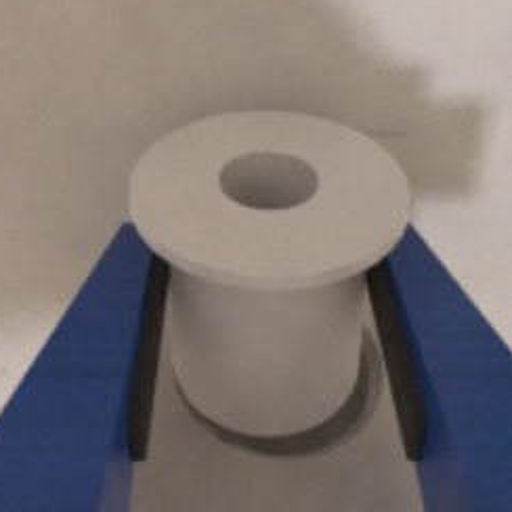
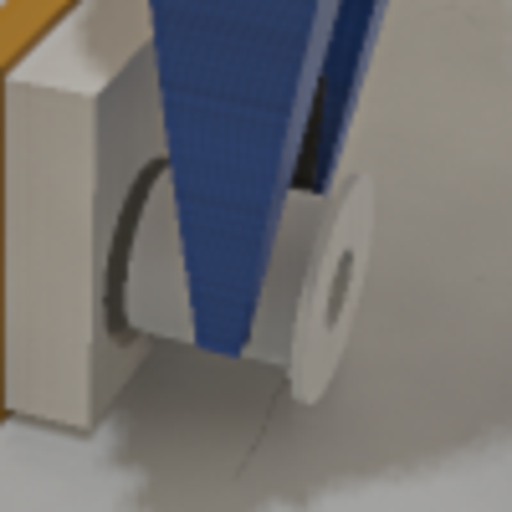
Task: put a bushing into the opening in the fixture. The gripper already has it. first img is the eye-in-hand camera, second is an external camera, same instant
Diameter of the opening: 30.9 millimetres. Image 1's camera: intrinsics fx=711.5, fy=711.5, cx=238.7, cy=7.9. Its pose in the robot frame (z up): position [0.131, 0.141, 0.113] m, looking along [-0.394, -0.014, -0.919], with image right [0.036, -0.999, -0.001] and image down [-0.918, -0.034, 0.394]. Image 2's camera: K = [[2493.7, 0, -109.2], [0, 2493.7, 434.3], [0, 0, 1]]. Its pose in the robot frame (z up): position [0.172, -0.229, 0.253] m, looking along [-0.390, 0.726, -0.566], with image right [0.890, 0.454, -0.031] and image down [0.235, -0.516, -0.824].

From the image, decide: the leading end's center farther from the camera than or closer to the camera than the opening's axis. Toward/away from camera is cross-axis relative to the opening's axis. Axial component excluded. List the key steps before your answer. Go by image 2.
Image 2: leading end at (156, 246), opening at (142, 252)
Image 1: leading end at (265, 351), opening at (277, 357)
Let g be the gap along the axis, d the offset away from image 2's camera, and s the offset downward in image 2
s ≈ -1.6 mm
In image 2 it looks 2.2 mm out along the axis: 0.95 g + 0.32 d = 2.2
In image 1 it looks -2.1 mm across the axis (right is positive): -0.9 d + 0.43 s = -2.1
Solving: g = 1.8 mm, d = 1.6 mm
Final answer: farther
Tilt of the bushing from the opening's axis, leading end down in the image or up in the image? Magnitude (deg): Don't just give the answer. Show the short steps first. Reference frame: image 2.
Leading end at (156, 246)
30 mm back along its center line: (318, 284)
If it were straight, that would be at (317, 282)
The difference has a component of 2.3 px down in the image
At about 5.78 px/mm, that's 2.3 / 5.78 = 0.4 mm
Its tail end leans asin(0.4 / 30) = 1° that way, so its leading end points up in the image
Final answer: 1 degree up
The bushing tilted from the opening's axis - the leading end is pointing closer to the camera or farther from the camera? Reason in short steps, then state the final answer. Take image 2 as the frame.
If it were straight, the bushing would be seen about 72° from end-on
It's seen about 75° from end-on
Its tail end leans 75 - 72 = 3° farther from the camera, so its leading end points closer to the camera
Final answer: closer
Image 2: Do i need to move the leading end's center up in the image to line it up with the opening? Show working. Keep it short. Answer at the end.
Leading end at (156, 246), opening at (142, 252)
Gap along the axis ≈ 1.8 mm
Pushed straight in, it lands at (146, 244)
Its miss has a component of 8.8 px up in the image
Scale that way ≈ 5.64 px/mm
Offset = 8.8 / 5.64 = 1.6 mm
Final answer: no
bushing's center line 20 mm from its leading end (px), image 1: (267, 253)
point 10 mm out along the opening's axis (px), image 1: (281, 312)
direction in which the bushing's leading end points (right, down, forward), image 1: [0.00, 0.93, 0.36]
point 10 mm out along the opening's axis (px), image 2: (194, 264)
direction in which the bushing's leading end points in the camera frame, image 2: [-0.91, -0.25, 0.34]
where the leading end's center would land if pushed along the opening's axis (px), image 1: (265, 359)
